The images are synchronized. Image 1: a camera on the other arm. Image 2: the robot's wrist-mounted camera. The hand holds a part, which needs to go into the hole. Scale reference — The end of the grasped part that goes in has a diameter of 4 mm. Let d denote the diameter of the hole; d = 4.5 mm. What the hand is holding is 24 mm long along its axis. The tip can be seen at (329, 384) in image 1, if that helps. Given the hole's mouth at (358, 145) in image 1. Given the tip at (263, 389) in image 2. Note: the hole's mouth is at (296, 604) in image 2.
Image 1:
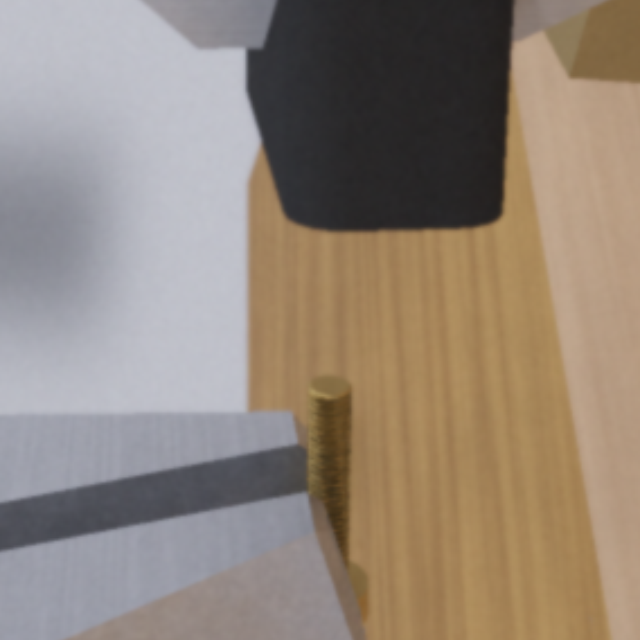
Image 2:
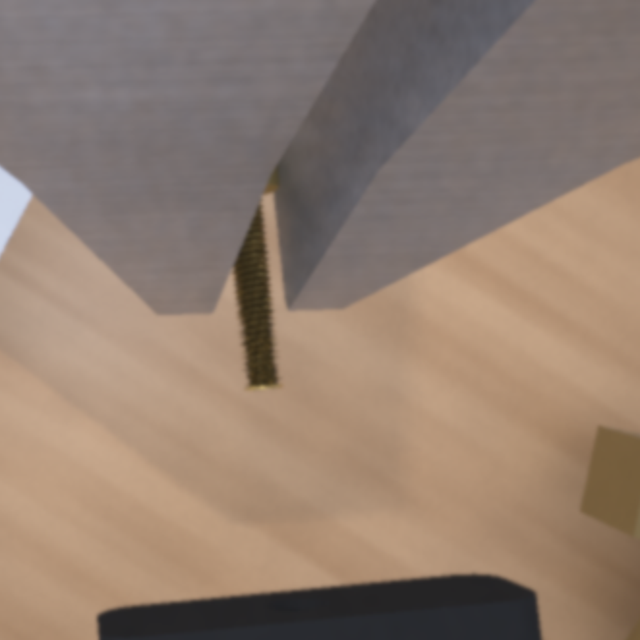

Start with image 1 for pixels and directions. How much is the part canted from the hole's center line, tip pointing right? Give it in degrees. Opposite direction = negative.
0
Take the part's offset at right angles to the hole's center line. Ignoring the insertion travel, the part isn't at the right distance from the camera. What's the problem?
It's too close to the camera.
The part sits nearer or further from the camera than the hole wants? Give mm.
Nearer, 1.8 mm.
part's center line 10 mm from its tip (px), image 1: (328, 484)
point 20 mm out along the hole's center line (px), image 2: (276, 405)
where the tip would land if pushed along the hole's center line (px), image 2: (286, 610)
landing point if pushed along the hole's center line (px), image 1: (333, 151)
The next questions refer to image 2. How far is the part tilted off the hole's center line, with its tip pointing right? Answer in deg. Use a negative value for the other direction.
0
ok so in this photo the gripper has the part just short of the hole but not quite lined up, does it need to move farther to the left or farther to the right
farther to the right
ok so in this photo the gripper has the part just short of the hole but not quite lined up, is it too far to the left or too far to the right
too far to the left
